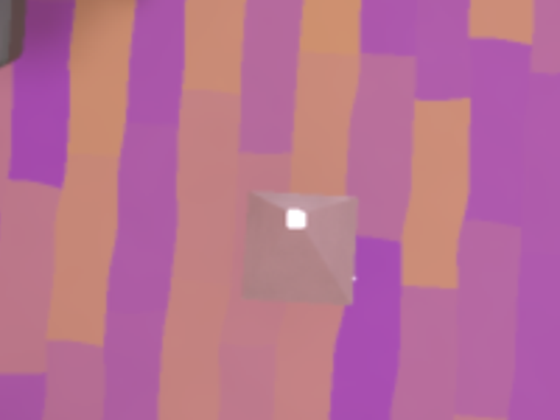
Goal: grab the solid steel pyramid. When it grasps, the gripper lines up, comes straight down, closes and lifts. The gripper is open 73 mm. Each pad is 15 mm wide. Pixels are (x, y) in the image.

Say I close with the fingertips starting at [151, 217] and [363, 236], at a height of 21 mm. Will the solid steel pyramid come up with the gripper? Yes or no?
Yes
